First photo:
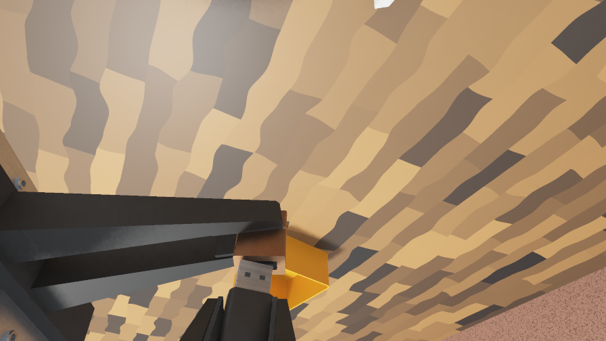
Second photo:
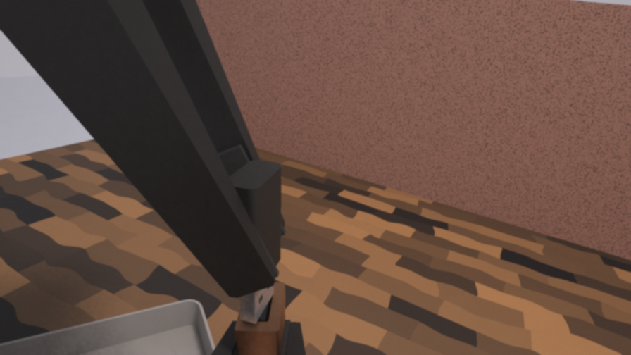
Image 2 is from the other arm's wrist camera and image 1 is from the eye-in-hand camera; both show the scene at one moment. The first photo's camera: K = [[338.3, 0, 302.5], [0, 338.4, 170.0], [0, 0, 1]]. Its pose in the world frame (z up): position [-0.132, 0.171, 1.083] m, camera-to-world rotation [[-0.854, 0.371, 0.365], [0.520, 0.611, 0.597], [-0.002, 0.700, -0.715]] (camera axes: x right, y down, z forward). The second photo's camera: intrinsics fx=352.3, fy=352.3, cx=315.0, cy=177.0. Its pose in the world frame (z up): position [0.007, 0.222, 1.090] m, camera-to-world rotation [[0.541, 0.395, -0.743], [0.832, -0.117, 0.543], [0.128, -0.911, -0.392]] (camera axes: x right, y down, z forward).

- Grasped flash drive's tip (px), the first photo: [255, 265]
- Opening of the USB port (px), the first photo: [259, 265]
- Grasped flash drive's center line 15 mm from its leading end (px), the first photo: [249, 304]
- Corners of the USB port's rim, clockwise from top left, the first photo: [242, 261], [277, 261], [277, 269], [243, 269]
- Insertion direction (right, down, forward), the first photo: [-0.01, -0.62, 0.78]
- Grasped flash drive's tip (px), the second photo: [257, 305]
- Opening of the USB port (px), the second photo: [261, 304]
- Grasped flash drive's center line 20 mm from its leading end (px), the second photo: [256, 245]
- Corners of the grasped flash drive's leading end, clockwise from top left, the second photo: [259, 289], [274, 293], [255, 324], [239, 320]
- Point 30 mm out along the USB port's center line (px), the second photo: [257, 208]
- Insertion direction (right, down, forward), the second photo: [-0.02, 0.92, 0.38]
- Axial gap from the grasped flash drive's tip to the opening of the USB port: 0.7 mm
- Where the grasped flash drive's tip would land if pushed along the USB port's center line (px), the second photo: [257, 307]
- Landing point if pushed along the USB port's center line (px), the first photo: [256, 264]

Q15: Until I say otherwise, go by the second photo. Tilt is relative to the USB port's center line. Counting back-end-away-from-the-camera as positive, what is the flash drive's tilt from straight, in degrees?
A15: -2.8 degrees

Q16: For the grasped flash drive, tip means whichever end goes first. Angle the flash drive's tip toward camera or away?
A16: toward

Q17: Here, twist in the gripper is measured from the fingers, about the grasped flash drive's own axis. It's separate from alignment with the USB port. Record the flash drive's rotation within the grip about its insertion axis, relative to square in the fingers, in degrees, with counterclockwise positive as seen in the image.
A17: -16.6°

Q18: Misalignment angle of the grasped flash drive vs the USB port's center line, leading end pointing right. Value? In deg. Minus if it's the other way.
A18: -1.1

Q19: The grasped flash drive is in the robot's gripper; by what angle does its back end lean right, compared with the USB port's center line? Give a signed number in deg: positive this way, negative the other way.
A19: 1.1

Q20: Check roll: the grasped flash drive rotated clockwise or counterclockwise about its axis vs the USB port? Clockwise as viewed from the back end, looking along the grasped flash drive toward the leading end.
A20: Clockwise

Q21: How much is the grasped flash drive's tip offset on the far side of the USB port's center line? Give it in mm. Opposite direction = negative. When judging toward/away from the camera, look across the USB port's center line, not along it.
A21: -1.2

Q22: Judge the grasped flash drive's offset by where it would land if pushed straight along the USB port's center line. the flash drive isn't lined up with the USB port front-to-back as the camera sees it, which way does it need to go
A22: back, away from the camera
